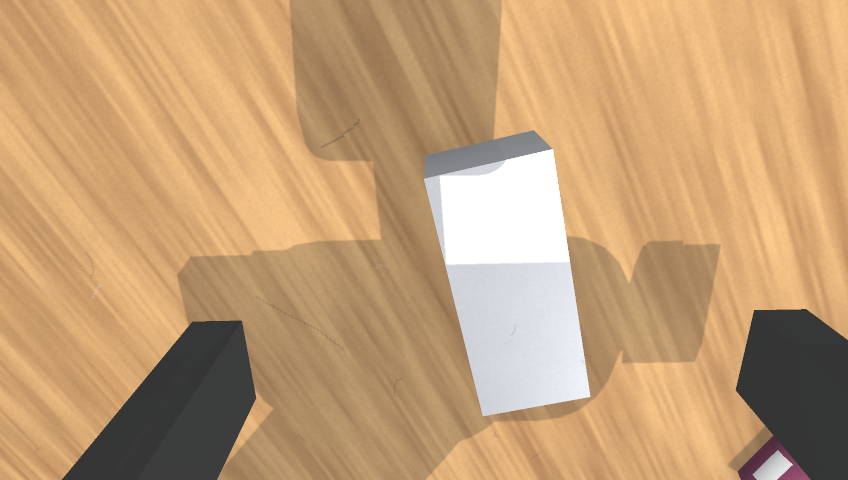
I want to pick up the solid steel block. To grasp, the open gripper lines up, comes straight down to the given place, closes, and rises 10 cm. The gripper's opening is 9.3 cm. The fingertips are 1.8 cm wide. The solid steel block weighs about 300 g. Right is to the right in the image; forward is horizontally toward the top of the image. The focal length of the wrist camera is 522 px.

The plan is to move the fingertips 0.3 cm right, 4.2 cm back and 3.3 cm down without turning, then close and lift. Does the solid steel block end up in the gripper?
No.

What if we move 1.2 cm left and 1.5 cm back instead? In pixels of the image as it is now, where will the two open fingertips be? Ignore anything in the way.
[201, 416] and [663, 409]

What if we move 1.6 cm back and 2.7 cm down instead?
[293, 348] and [667, 341]

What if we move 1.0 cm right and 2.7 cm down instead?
[329, 290] and [720, 282]

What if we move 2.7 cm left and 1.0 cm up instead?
[81, 388] and [614, 379]

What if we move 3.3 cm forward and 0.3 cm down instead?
[234, 185] and [773, 171]
